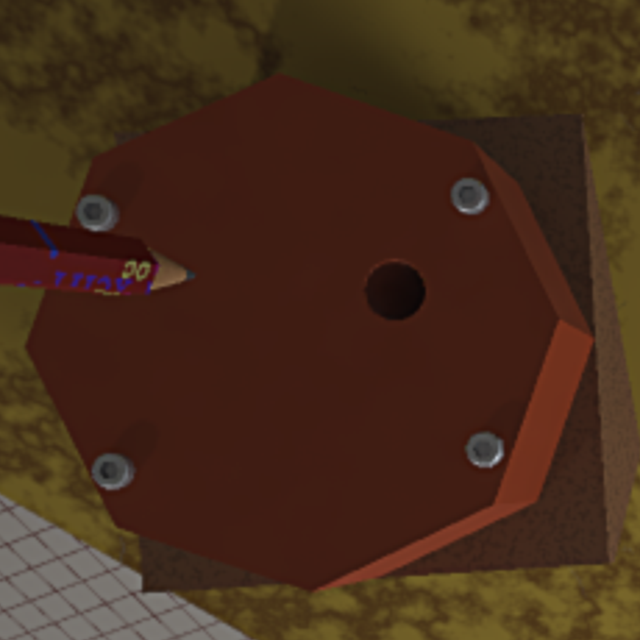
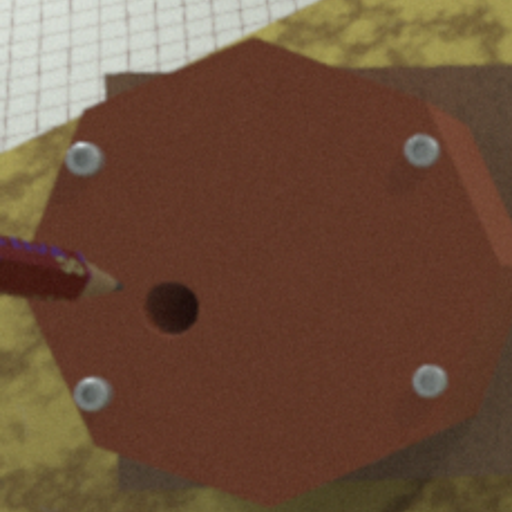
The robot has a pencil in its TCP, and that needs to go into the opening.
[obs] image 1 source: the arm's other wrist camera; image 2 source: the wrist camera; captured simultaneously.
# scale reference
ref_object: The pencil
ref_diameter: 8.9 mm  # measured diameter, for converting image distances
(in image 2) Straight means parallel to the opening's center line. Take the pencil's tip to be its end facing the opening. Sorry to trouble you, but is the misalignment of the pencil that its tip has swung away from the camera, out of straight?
Yes

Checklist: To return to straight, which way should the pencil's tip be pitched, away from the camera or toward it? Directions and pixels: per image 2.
The tip should be pitched 2° toward the camera.

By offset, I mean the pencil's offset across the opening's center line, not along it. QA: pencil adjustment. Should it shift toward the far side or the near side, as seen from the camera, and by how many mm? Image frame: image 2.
Far side, 15.1 mm

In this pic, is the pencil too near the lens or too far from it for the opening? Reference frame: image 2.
Too near

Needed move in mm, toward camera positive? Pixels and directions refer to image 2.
-15.1 mm

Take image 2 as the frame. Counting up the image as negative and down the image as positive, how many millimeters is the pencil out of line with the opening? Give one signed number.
-4.1 mm

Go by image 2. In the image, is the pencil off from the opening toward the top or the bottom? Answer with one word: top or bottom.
top

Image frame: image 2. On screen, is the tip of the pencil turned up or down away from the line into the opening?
down
